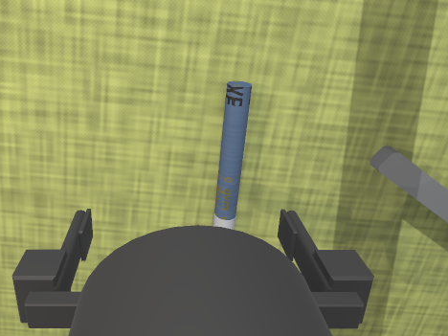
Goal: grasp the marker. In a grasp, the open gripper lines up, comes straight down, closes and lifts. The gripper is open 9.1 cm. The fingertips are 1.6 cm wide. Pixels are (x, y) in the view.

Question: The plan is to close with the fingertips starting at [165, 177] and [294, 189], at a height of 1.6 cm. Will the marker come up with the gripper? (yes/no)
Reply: no
